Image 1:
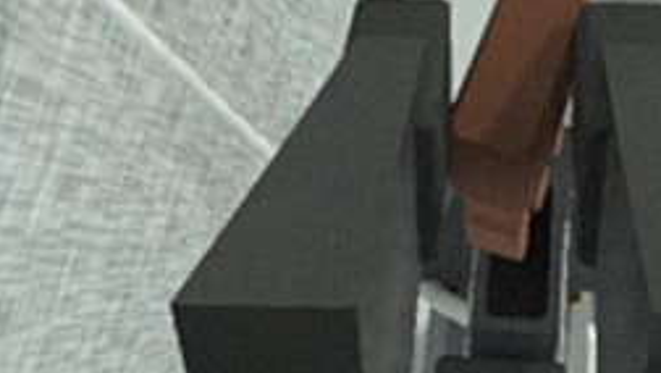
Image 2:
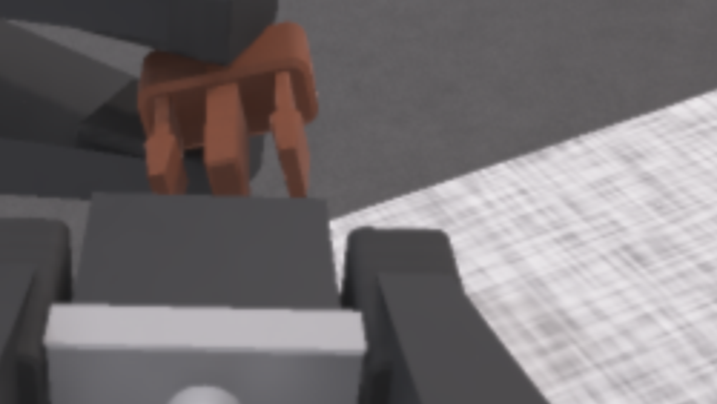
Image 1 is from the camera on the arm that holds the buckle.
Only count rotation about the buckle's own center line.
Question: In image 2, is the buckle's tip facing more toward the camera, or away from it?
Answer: Toward

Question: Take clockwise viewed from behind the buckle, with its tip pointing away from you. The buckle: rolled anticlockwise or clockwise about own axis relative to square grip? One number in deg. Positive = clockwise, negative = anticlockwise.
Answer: 17
